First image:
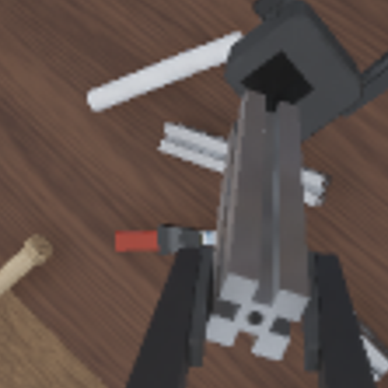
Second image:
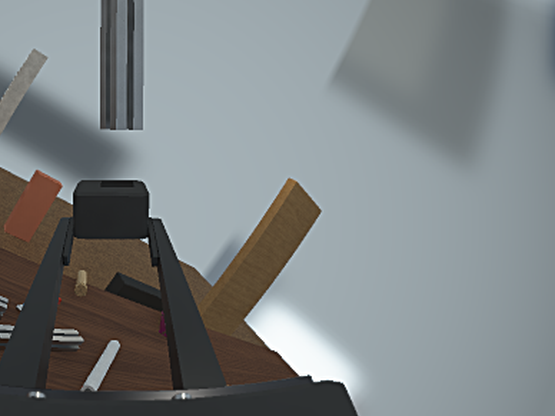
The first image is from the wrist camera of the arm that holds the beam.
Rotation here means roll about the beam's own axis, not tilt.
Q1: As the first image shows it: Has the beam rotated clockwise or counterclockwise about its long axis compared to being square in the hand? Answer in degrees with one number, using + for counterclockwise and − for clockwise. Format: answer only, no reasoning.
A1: -18

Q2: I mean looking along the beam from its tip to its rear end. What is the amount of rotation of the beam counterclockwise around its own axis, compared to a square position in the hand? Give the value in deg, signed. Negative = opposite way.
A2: 18

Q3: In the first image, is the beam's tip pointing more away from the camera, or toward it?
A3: away

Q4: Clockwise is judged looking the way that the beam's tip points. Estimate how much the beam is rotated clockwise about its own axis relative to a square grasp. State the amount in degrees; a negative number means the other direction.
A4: 18
